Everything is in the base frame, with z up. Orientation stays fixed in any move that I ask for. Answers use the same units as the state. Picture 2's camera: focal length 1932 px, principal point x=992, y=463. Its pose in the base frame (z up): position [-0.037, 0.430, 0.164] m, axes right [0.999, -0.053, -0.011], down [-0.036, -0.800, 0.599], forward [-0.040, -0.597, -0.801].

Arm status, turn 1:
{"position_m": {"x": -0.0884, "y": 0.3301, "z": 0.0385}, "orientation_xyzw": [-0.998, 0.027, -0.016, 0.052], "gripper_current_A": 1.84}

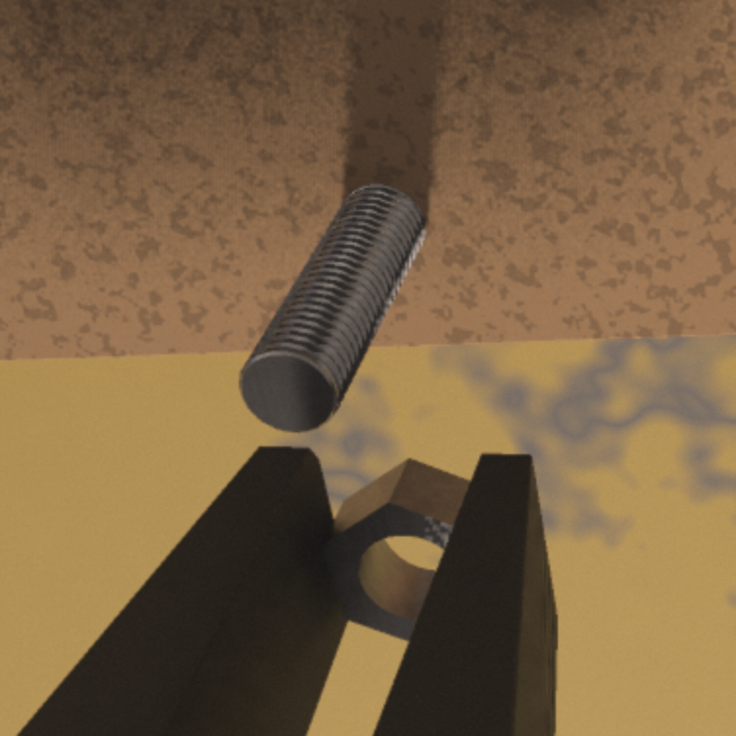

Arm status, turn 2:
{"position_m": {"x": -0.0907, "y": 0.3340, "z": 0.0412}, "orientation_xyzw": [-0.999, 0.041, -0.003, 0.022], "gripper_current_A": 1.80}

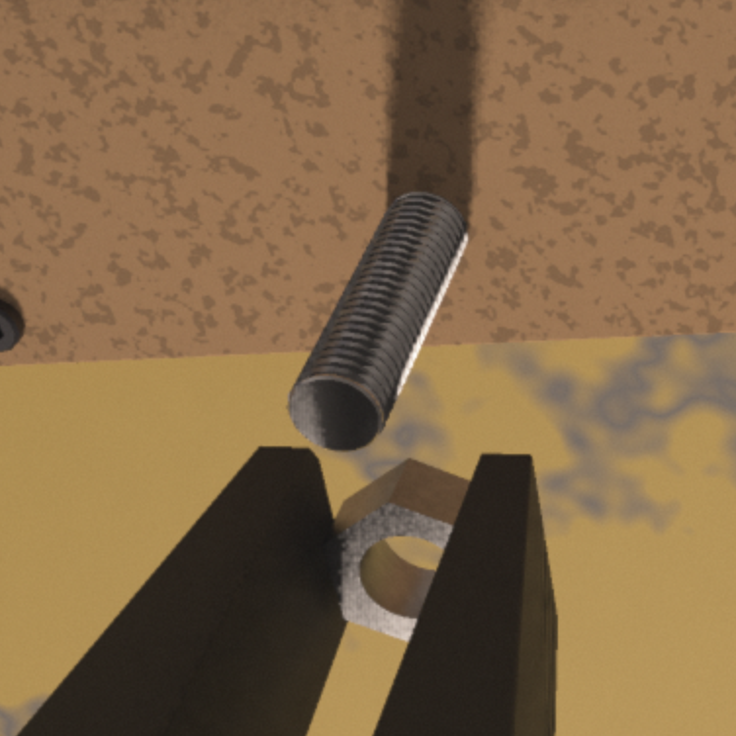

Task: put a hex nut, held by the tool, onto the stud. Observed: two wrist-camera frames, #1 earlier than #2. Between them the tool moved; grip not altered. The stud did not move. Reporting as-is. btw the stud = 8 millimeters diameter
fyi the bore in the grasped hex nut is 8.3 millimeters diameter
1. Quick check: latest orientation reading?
[-0.999, 0.041, -0.003, 0.022]
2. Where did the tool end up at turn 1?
{"x": -0.0884, "y": 0.3301, "z": 0.0385}
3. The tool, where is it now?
{"x": -0.0907, "y": 0.3340, "z": 0.0412}
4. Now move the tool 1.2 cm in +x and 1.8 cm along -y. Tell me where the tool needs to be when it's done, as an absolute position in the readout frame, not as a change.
{"x": -0.0787, "y": 0.3160, "z": 0.0412}
